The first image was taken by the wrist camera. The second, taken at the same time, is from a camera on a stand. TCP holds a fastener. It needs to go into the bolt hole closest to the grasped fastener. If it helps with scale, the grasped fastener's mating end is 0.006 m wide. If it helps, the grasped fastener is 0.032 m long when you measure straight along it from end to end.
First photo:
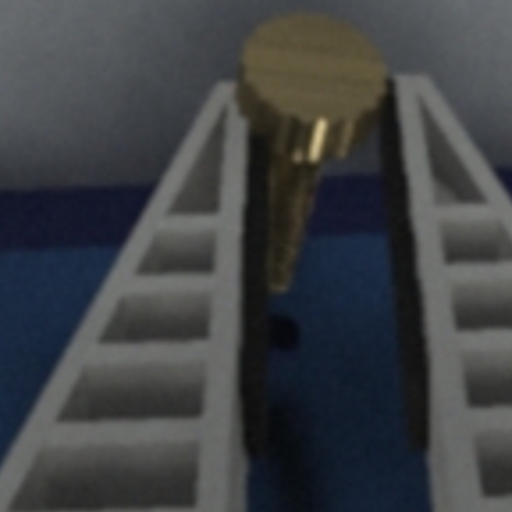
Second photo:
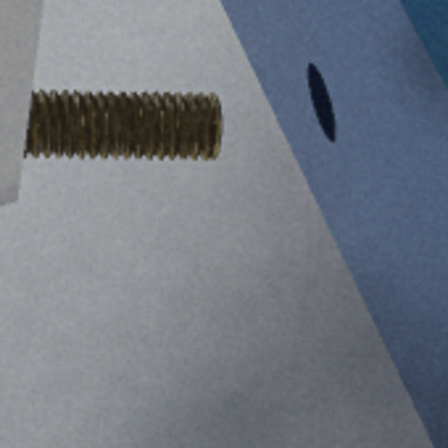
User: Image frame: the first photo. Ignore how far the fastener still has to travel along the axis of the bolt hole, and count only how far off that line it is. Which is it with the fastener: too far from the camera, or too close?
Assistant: Too close to the camera, 0.7 mm.
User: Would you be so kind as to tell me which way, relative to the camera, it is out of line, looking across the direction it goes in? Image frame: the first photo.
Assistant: Toward the camera
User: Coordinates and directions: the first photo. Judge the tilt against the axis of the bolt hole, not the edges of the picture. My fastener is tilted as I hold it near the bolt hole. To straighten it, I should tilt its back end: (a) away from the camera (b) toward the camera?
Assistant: a
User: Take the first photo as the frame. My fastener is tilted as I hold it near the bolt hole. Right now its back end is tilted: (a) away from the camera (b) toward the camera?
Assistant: b
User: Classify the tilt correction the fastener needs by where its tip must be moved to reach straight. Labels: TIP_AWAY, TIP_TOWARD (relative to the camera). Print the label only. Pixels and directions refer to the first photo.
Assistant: TIP_TOWARD
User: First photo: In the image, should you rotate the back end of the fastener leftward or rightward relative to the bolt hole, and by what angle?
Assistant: Leftward, 11°
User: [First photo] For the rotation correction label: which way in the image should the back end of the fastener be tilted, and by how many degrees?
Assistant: Left, 11°
